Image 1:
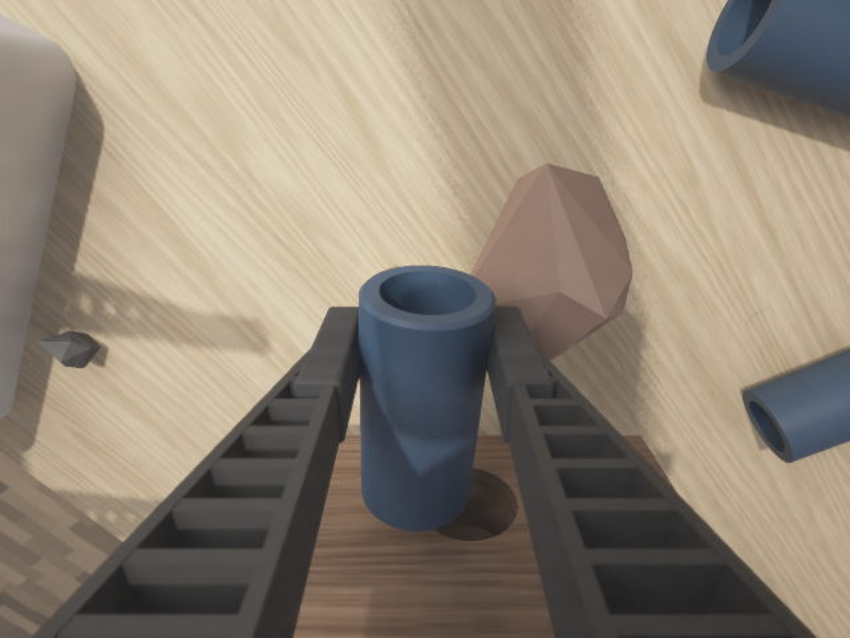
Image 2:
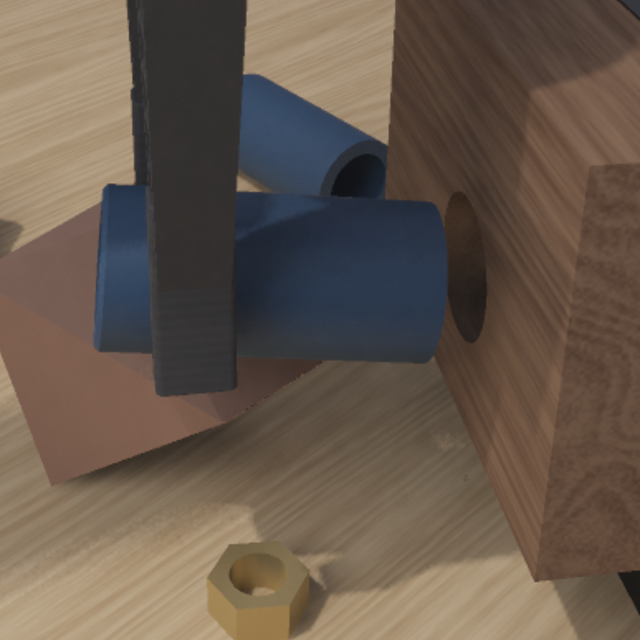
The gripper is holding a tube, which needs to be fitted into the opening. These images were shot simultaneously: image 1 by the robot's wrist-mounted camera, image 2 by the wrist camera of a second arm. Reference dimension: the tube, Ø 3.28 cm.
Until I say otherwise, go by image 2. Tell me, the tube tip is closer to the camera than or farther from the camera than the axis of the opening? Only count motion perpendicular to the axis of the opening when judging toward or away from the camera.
closer

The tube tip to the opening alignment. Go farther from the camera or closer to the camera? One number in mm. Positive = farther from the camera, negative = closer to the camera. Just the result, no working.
+18.1

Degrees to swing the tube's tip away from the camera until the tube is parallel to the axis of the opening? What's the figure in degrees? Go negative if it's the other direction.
-1

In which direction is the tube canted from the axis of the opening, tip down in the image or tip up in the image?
down

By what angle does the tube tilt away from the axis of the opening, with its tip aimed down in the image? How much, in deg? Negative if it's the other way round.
+7
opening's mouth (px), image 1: x=466, y=500
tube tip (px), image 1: x=415, y=485
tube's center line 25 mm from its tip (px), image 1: x=419, y=422
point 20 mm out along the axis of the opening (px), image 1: x=468, y=451
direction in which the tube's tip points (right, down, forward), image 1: [-0.05, 0.86, 0.50]
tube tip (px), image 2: x=425, y=282
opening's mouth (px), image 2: x=463, y=266
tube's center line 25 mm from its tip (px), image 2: x=303, y=276
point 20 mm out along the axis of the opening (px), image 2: x=373, y=274
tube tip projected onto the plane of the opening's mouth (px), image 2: x=488, y=277
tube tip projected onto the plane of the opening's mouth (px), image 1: x=415, y=518
